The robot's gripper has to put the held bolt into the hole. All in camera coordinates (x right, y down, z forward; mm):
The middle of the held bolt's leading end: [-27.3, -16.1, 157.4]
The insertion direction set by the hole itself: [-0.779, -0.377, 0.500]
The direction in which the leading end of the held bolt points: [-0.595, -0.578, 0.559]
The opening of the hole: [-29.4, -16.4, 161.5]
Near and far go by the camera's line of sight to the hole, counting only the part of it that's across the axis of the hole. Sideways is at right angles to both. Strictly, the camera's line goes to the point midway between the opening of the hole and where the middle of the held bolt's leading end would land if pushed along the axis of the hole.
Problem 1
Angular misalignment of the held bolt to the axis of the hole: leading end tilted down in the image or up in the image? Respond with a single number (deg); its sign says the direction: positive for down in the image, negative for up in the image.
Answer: -15.0

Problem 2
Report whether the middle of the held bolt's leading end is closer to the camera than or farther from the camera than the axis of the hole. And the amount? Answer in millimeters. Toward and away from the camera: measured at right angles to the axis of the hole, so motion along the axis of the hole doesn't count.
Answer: 3 mm closer

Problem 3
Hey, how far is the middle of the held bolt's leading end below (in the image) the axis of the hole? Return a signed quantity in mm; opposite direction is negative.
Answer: -1

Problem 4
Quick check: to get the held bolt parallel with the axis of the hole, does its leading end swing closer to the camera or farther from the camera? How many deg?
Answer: 5.6 deg closer
